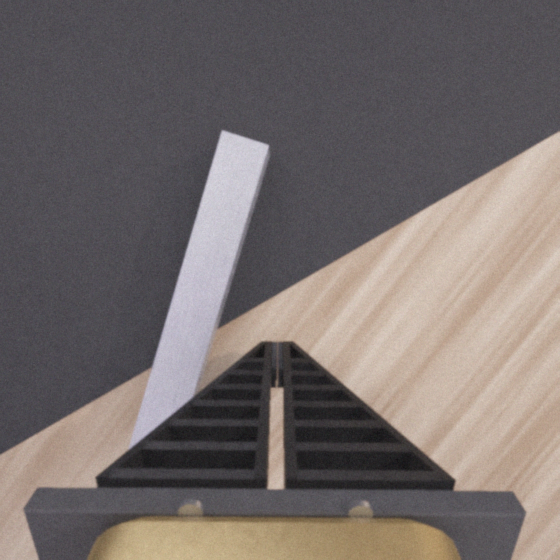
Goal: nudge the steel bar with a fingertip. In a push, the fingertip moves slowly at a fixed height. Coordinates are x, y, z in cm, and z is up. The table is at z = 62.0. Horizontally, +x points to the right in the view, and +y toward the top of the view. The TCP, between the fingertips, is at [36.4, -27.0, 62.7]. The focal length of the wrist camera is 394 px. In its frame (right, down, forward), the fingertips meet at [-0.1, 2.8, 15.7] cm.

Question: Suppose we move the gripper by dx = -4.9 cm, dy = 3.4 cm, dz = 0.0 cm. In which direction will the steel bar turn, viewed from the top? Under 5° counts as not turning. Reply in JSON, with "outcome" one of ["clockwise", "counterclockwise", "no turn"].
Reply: {"outcome": "counterclockwise"}

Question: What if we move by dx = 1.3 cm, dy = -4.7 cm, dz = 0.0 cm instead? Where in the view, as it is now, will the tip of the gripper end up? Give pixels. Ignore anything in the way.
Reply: [309, 465]
